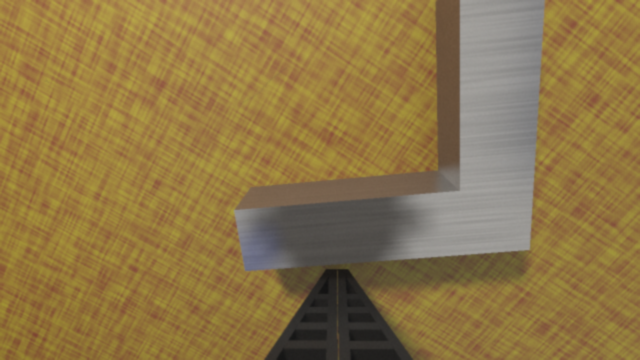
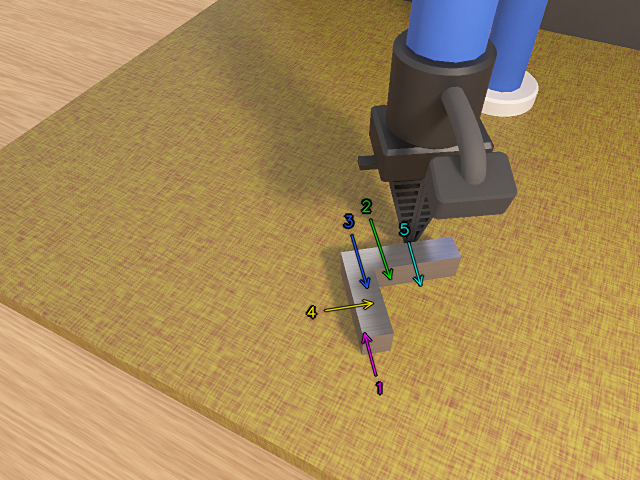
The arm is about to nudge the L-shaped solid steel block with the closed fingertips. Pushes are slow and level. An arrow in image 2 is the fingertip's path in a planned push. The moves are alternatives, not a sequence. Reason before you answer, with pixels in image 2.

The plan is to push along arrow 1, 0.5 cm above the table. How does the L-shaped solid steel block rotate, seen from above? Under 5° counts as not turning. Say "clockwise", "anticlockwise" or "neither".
Center of mass: (387, 281)
Path: (375, 375) to (364, 333)
Looking along the push, its line passes 2.9 cm left of the center of mass.
Pushing on the left turns it clockwise.
Answer: clockwise

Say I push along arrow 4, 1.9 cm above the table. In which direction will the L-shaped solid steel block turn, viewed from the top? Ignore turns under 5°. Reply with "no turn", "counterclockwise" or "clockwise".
Center of mass: (387, 281)
Path: (325, 310) to (372, 303)
Looking along the push, its line passes 2.3 cm right of the center of mass.
Pushing on the right turns it counterclockwise.
Answer: counterclockwise

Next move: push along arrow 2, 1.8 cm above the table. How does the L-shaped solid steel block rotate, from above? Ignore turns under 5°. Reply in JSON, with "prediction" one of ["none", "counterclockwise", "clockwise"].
Center of mass: (387, 281)
Path: (370, 219) to (390, 278)
Looking along the push, its line passes 0.1 cm left of the center of mass.
That leaves almost no lever to turn it.
Answer: {"prediction": "none"}
